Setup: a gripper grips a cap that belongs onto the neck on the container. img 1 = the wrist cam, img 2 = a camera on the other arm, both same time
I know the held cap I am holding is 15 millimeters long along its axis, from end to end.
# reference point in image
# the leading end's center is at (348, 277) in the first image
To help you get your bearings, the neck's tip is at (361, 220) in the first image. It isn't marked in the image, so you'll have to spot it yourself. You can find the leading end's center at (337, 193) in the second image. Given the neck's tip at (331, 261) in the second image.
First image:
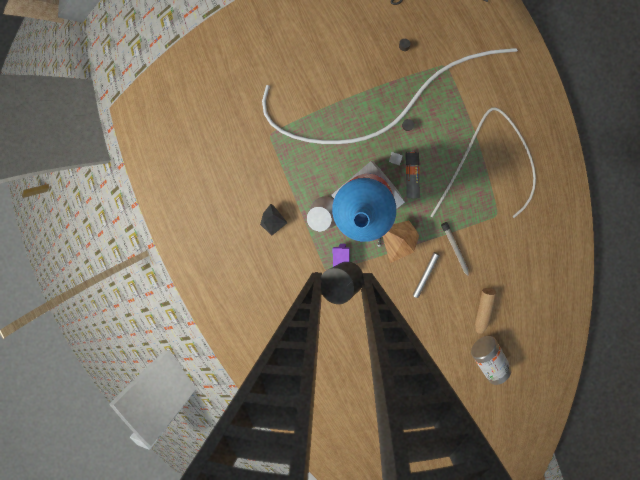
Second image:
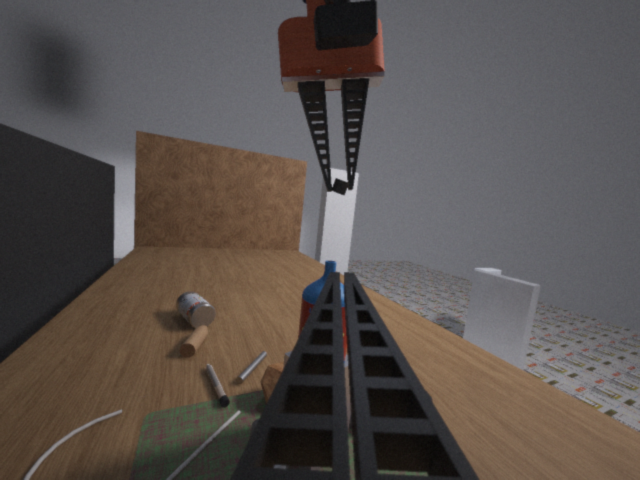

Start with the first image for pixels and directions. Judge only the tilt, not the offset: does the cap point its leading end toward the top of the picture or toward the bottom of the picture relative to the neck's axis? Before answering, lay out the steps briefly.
Leading end at (348, 277)
10 mm back along its center line: (340, 283)
If it were straight, that would be at (345, 286)
The difference has a component of 2.6 px toward the top of the picture
At about 1.9 px/mm, that's 2.6 / 1.9 = 1.4 mm
Its tail end leans asin(1.4 / 10) = 8° that way, so its leading end points toward the bottom of the picture
Answer: down
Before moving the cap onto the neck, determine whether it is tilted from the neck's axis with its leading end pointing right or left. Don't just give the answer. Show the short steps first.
Leading end at (348, 277)
10 mm back along its center line: (340, 283)
If it were straight, that would be at (345, 286)
The difference has a component of 5.2 px left
At about 2.12 px/mm, that's 5.2 / 2.12 = 2.5 mm
Its tail end leans asin(2.5 / 10) = 14° that way, so its leading end points right
Answer: right
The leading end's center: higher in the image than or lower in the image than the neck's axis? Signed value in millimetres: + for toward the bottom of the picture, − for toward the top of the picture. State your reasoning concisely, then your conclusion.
Leading end at (348, 277), neck at (361, 220)
Gap along the axis ≈ 78.9 mm
Pushed straight on, it lands at (360, 235)
Its miss has a component of 14.5 px toward the bottom of the picture
Scale that way ≈ 1.26 px/mm
Offset = 14.5 / 1.26 = 11.5 mm
Answer: 11.5
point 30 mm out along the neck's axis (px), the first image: (358, 230)
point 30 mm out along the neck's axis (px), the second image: (333, 235)
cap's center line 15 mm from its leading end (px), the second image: (342, 180)
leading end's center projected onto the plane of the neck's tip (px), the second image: (330, 259)
